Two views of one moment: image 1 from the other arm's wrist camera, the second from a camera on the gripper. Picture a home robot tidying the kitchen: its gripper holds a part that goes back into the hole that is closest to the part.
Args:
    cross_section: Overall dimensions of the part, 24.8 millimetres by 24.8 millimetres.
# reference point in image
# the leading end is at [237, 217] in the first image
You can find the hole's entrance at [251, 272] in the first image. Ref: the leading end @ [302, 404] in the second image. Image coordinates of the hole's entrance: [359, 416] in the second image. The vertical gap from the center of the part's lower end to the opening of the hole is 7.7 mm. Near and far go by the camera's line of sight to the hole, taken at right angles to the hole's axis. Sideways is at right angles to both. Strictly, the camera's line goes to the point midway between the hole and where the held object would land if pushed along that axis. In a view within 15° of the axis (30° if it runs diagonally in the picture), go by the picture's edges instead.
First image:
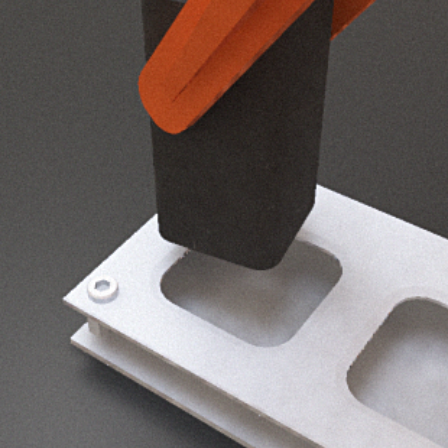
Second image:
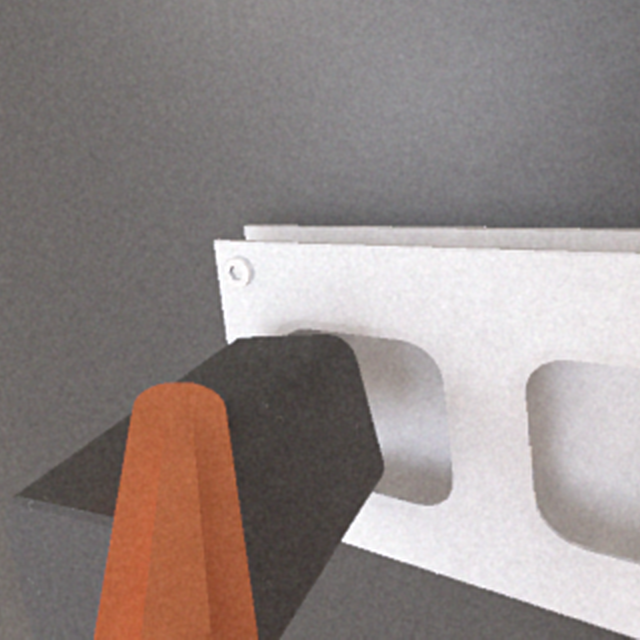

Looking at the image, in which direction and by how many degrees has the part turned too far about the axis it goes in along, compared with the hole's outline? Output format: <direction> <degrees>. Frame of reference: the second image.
counterclockwise 8.9

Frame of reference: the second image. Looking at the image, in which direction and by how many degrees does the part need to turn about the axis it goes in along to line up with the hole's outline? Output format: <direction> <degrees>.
clockwise 8.9

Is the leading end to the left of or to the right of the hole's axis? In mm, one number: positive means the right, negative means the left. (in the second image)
-8.0

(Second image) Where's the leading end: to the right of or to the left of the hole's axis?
Left

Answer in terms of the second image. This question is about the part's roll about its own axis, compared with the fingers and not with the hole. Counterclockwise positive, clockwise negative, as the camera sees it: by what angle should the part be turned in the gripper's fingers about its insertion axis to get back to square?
-19.4°

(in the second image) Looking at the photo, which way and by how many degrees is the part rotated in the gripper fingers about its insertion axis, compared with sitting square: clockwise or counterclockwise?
counterclockwise, 19.4°
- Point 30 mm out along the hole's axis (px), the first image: [257, 149]
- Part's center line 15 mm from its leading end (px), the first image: [238, 155]
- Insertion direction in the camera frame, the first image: [0.02, 0.70, 0.71]
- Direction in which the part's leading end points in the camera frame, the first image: [0.03, 0.71, 0.70]
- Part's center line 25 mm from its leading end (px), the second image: [222, 487]
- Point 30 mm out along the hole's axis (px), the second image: [280, 522]
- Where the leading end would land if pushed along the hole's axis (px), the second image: [321, 384]
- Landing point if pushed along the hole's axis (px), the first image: [236, 245]

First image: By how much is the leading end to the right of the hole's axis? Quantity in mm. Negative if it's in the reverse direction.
-3.1

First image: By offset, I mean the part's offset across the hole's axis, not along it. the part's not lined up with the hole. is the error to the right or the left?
to the left
